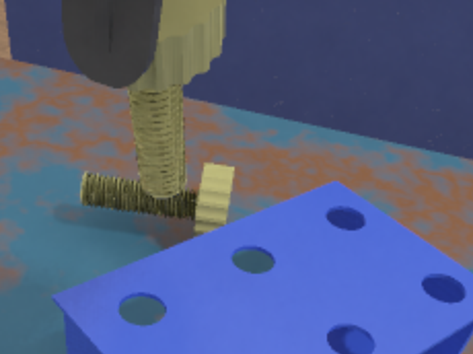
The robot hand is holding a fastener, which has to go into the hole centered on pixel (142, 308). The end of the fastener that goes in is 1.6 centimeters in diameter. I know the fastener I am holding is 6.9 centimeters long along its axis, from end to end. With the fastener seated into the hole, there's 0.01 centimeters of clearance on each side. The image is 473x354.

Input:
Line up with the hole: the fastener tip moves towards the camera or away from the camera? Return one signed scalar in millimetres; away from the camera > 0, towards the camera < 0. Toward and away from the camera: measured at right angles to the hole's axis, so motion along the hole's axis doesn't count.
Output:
-35.2

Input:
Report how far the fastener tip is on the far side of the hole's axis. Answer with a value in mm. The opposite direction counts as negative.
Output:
+35.2

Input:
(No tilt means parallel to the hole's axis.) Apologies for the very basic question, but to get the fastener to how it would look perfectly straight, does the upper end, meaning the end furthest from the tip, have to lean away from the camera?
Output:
Yes

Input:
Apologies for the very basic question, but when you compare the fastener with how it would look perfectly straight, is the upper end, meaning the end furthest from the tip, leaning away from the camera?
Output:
No

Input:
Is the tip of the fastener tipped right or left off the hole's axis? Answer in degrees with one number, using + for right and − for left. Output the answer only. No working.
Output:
+6

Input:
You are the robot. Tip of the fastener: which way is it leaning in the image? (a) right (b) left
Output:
a

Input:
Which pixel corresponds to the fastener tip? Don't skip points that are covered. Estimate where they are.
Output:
[163, 180]

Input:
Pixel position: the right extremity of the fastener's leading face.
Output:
[184, 180]

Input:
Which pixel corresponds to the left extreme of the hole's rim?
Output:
[118, 307]

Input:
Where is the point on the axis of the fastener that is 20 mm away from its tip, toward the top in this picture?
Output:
[159, 137]

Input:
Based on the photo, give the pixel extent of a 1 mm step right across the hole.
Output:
3.0

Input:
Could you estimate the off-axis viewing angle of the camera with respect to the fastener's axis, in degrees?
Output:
40

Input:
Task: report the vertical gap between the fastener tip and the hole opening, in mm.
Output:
26.3

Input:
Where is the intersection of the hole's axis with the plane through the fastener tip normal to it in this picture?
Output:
[144, 244]

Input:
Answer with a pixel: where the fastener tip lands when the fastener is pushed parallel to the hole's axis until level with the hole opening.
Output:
[159, 244]
